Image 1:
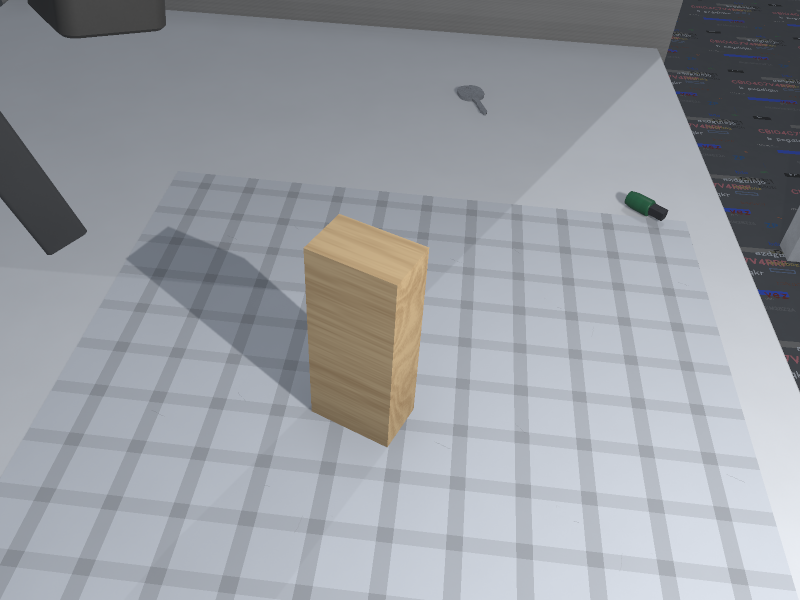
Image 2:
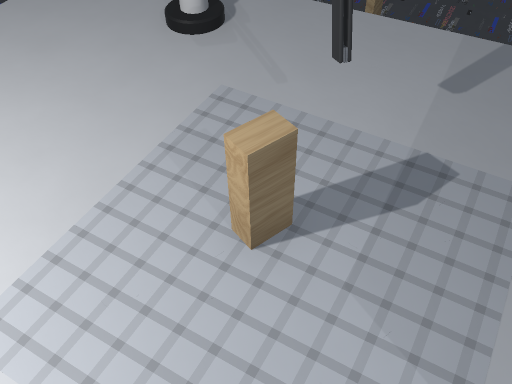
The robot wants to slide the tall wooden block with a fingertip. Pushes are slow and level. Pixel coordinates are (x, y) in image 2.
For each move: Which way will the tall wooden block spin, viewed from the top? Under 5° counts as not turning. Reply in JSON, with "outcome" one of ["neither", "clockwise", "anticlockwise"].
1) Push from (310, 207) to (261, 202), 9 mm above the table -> {"outcome": "anticlockwise"}
